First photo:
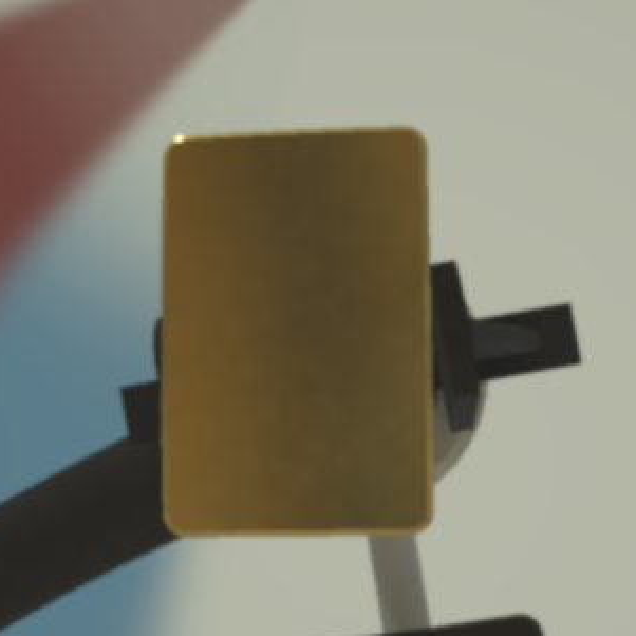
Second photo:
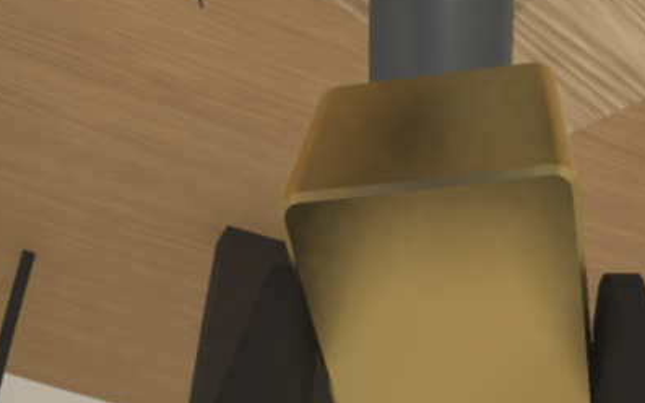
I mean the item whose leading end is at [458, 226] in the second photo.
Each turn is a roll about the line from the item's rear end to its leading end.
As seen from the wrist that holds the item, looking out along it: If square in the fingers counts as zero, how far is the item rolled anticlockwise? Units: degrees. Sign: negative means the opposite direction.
9

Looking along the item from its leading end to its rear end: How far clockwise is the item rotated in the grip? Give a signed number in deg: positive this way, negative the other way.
9

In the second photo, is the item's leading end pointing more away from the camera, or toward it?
Away
